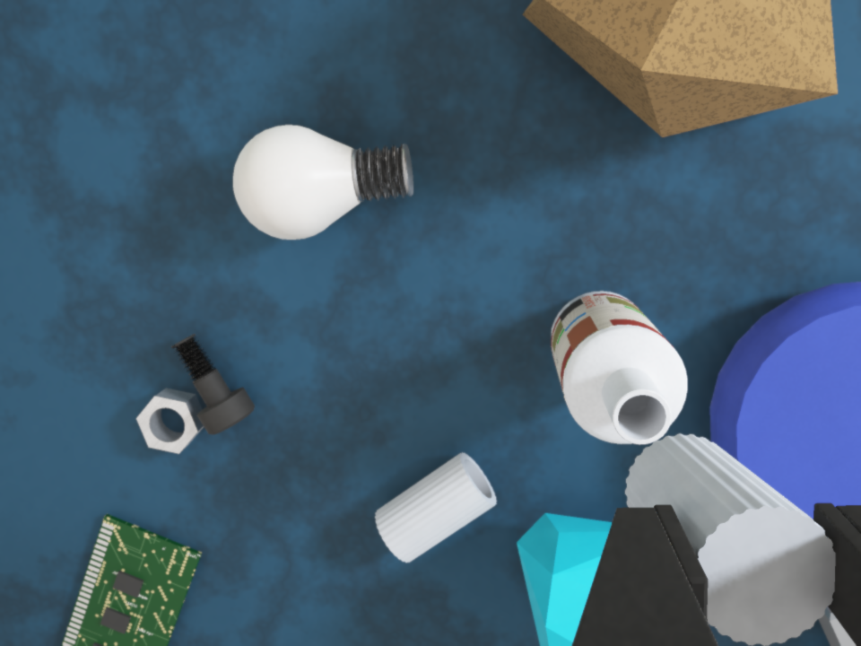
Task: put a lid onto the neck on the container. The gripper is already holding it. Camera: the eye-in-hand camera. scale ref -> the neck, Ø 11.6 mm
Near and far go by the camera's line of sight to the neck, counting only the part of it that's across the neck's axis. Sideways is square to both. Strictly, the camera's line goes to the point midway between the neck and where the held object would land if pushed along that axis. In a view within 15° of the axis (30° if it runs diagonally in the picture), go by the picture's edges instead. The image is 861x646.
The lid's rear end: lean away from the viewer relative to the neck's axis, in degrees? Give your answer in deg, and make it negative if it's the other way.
-1
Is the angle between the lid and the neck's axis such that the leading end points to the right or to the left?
left
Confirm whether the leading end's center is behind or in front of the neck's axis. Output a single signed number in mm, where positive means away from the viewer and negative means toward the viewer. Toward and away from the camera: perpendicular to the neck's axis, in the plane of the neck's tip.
-0.4
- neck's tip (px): [642, 417]
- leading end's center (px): [680, 488]
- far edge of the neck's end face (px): [655, 441]
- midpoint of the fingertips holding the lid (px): [740, 542]
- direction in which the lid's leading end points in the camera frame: [-0.02, -0.14, 0.99]
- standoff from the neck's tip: 35.0 mm
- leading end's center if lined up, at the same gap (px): [681, 490]
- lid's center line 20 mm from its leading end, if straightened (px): [714, 550]
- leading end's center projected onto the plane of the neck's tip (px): [641, 415]
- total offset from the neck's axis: 0.4 mm
